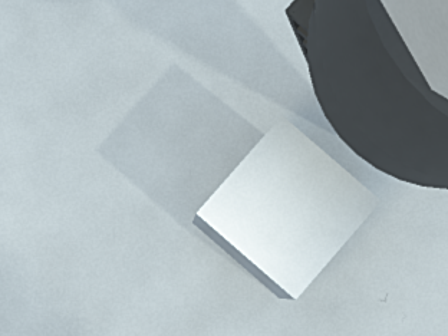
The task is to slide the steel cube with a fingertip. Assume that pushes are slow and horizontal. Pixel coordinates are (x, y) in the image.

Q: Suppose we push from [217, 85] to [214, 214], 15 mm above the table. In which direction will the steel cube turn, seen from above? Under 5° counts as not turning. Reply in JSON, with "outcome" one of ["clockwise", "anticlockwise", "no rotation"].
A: {"outcome": "anticlockwise"}
